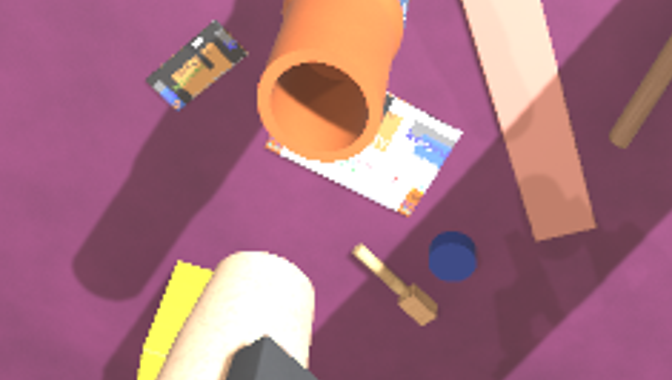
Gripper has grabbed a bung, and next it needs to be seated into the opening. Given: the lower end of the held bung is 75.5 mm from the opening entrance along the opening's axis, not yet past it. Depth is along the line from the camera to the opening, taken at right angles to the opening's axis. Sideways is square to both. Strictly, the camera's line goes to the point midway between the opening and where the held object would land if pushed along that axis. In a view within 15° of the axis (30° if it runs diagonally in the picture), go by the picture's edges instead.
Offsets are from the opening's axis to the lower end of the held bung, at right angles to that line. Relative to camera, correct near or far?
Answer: Far

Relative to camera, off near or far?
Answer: Near

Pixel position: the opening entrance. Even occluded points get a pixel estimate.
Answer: x=319, y=108

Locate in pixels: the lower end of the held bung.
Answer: x=263, y=291

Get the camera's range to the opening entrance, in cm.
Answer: 24.8 cm

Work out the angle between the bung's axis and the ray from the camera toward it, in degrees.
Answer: 44 degrees

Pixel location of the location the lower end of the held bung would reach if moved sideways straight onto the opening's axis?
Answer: x=267, y=299

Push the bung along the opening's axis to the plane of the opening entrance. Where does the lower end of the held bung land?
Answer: x=317, y=101
